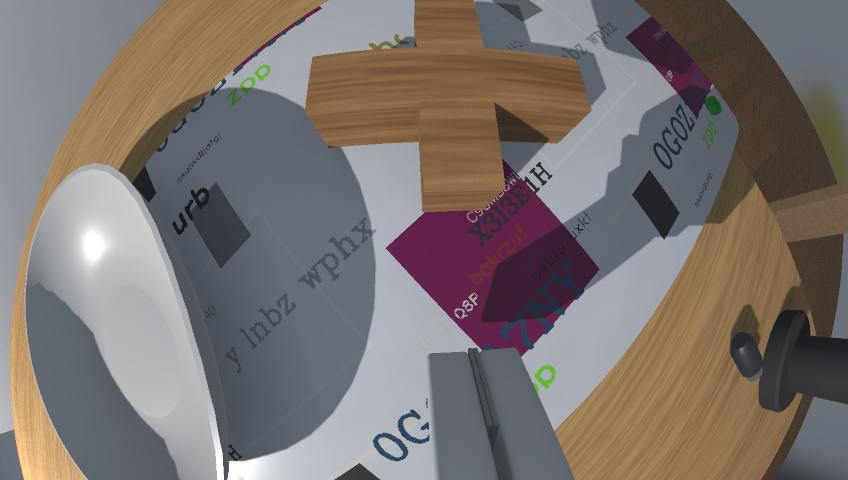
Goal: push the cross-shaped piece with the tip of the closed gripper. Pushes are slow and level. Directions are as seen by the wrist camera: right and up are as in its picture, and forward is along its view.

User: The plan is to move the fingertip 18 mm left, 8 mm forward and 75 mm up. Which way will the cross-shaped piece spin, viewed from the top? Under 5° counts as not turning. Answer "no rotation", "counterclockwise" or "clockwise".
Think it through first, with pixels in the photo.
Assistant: The push goes from (470, 367) to (417, 150).
In the photo, it goes mostly up.
The center of mass is at (449, 96). Projected to the push's height, it's at (451, 88).
The push's line passes left of the center of mass.
Pushing up, left of the center of mass, turns it clockwise.
Answer: clockwise

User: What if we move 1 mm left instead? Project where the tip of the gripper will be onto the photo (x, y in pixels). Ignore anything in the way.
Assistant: (468, 368)

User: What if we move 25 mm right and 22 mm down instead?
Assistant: (532, 413)

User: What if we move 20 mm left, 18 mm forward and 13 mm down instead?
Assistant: (413, 380)

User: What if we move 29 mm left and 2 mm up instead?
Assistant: (384, 361)

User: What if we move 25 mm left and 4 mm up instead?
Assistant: (395, 358)
